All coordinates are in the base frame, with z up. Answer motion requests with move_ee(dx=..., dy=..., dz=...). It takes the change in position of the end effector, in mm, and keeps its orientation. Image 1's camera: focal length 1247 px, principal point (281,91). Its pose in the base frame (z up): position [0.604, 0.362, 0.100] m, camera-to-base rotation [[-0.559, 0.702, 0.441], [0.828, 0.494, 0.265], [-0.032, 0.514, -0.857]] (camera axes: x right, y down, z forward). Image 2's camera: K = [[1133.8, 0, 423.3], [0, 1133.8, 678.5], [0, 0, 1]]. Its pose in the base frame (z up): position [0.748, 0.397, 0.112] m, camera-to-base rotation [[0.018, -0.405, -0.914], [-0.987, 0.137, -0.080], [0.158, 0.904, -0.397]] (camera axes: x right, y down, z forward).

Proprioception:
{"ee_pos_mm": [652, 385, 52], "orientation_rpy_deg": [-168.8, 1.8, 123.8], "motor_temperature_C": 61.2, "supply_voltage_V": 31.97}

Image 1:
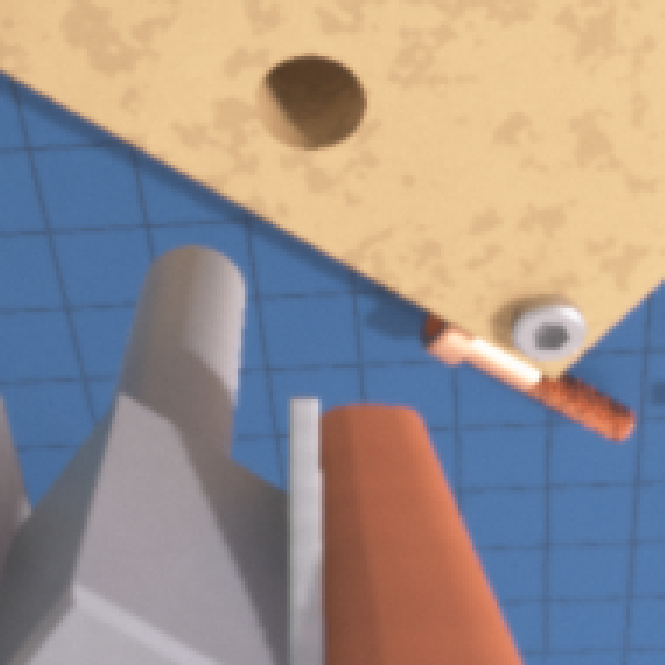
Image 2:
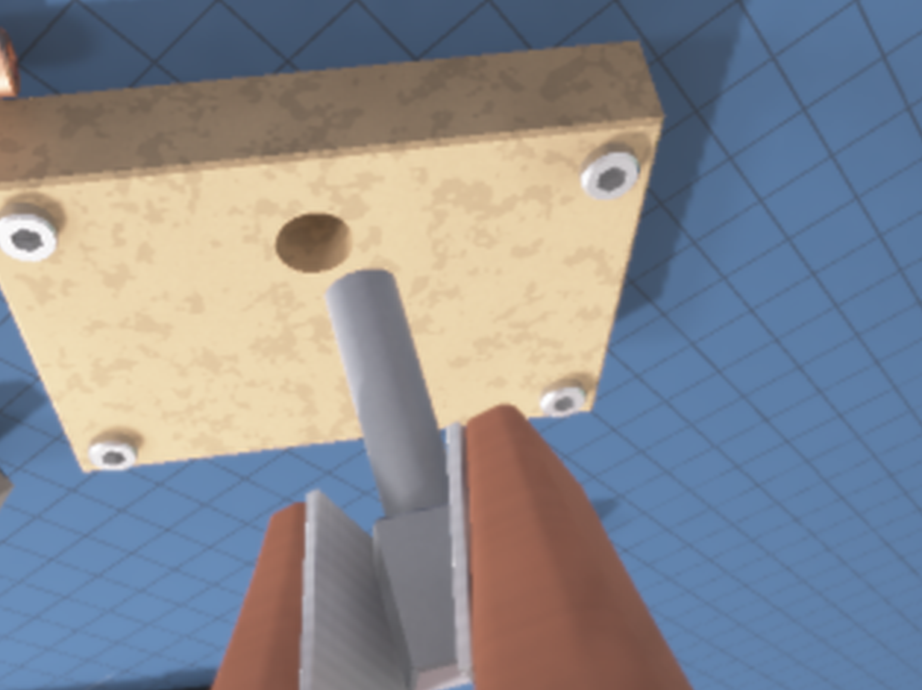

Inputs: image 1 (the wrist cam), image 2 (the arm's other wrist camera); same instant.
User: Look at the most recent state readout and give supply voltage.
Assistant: 31.97 V
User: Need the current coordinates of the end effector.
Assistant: [652, 385, 52]
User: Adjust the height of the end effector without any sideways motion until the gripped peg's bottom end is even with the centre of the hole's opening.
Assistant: move_ee(dx=0, dy=0, dz=-17)
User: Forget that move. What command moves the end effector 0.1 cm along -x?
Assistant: move_ee(dx=-1, dy=0, dz=0)
